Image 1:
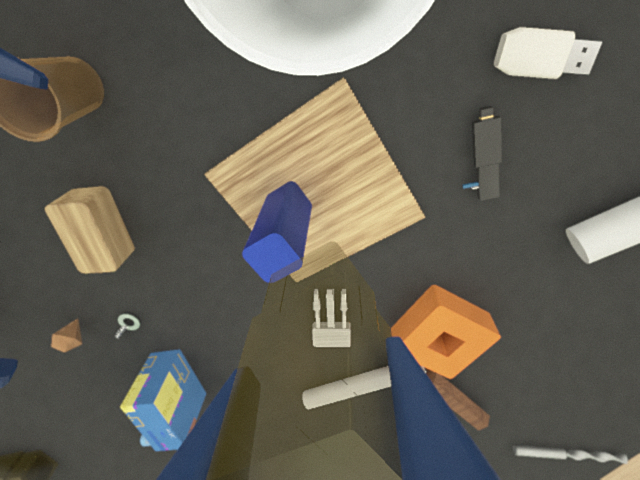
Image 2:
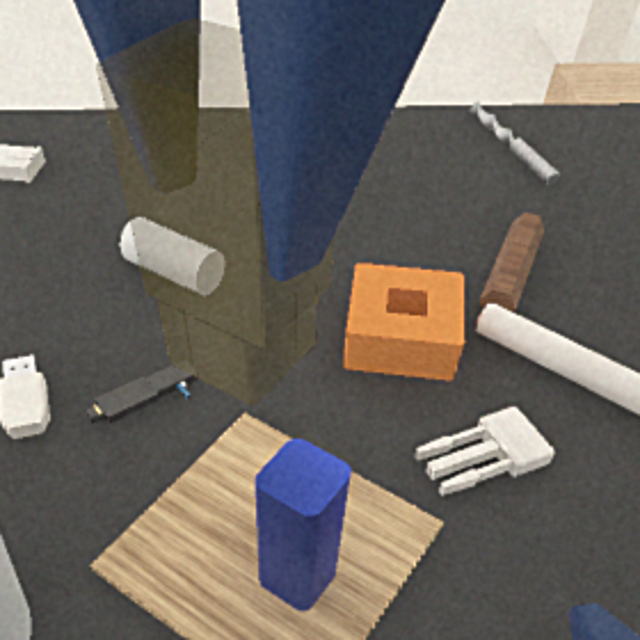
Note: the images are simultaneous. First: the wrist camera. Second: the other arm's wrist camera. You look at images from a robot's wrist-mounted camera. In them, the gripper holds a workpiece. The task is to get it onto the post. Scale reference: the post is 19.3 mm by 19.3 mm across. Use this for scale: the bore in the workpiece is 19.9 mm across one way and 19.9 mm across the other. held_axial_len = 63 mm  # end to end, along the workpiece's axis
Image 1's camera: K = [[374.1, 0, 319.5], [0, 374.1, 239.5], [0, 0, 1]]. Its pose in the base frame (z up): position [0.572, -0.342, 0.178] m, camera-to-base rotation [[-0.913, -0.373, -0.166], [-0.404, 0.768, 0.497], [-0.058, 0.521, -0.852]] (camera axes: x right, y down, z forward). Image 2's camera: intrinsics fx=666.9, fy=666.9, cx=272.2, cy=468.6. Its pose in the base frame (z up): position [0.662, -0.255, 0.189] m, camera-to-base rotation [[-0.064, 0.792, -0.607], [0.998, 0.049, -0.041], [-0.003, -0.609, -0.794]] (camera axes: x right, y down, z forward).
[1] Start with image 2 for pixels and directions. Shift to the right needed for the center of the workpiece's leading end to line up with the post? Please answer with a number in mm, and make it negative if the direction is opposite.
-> +14.4
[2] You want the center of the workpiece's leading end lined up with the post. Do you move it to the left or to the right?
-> right
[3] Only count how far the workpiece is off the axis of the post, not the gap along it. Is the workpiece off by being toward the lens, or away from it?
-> Away from the lens, 17.5 mm.
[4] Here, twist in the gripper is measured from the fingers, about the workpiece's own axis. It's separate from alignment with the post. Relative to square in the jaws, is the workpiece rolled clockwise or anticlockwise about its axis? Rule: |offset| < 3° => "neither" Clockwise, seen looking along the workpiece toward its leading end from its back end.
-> anticlockwise
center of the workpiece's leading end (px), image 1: (322, 285)
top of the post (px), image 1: (272, 259)
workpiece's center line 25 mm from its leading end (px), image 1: (319, 340)
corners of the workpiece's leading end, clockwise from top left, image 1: (268, 275), (334, 238), (376, 294), (312, 325)
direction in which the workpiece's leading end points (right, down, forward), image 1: [0.04, -0.50, 0.86]
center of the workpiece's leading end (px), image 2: (243, 352)
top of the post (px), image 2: (303, 475)
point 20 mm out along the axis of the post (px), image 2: (306, 422)
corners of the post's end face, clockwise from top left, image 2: (293, 434), (356, 468), (313, 521), (248, 482)
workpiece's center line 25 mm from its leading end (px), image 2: (235, 261)
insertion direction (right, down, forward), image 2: [0.00, 0.61, 0.79]
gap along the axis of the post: 24.9 mm
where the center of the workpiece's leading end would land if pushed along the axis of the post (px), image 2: (247, 422)
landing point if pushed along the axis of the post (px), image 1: (326, 245)
